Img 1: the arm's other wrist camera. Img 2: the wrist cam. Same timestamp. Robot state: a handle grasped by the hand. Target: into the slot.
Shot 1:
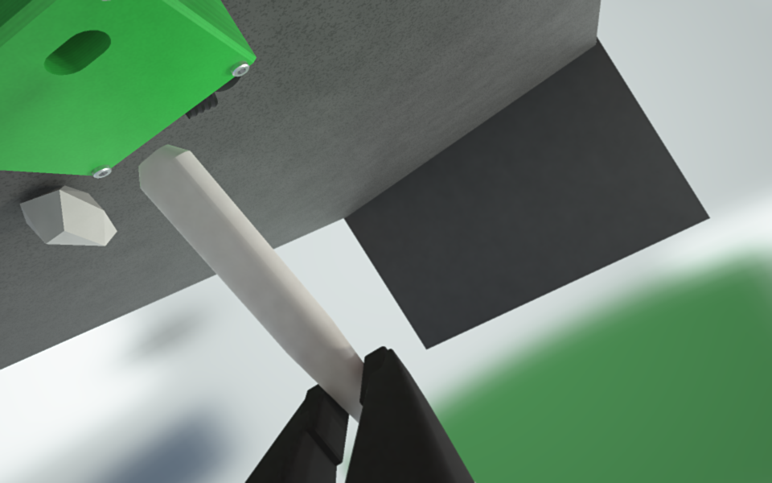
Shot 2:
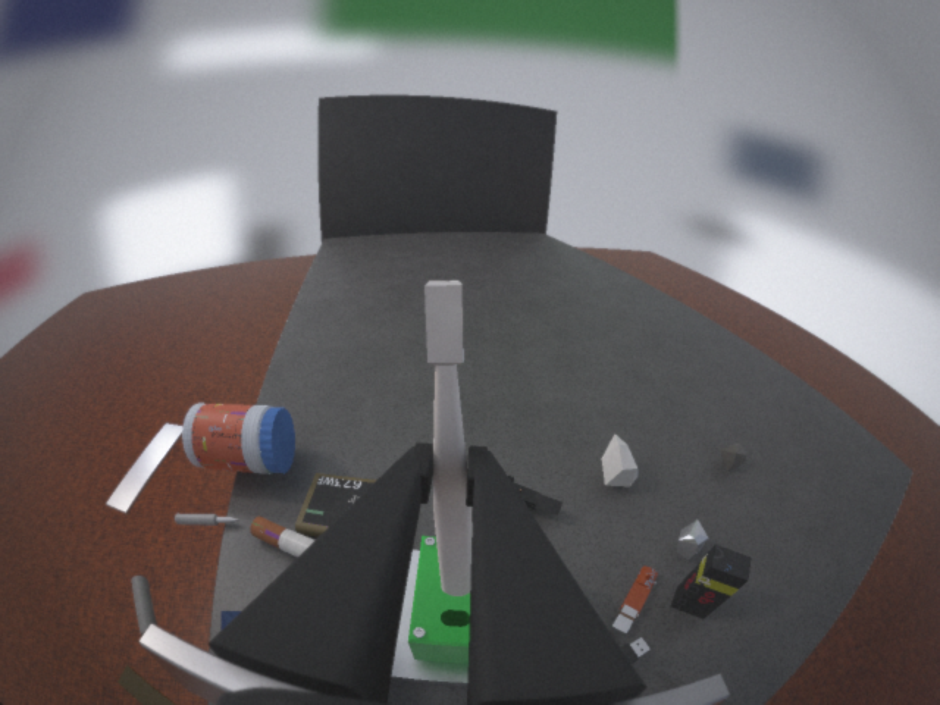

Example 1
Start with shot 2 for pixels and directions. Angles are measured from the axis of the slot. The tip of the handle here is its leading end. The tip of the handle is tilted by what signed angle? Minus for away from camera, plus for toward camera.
+12.1°
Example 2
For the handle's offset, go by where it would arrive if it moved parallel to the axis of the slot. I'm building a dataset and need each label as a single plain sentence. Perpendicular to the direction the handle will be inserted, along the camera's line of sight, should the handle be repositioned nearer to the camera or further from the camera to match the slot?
It should be repositioned nearer to the camera.
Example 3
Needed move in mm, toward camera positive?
5 mm
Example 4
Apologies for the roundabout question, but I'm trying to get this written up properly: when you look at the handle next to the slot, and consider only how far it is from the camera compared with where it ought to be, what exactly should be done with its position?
Move it closer to the camera
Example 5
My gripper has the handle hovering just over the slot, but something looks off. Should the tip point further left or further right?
Further left.
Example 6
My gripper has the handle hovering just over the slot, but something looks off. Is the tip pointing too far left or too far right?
Too far right.
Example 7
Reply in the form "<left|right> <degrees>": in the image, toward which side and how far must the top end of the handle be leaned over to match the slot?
right 3.5
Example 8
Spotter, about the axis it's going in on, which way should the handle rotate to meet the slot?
Clockwise
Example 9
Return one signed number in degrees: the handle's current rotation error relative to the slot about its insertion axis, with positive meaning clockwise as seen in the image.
-1.7
